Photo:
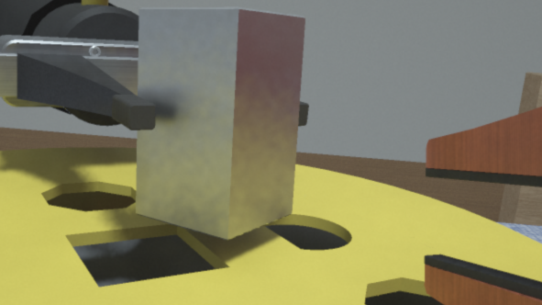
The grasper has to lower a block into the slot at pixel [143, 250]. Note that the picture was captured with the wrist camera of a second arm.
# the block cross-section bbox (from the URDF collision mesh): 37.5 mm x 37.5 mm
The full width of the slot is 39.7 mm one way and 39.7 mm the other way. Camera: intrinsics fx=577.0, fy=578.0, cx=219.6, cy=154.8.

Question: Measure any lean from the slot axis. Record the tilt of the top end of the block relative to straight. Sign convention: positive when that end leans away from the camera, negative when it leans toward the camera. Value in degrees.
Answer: 2°
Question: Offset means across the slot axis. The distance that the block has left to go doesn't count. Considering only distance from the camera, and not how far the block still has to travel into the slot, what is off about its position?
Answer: It is too far from the camera
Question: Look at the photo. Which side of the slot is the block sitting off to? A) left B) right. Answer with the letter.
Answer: B
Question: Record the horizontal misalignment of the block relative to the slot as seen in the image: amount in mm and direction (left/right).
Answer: 22.4 mm right
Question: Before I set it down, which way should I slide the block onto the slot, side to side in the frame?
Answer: Left
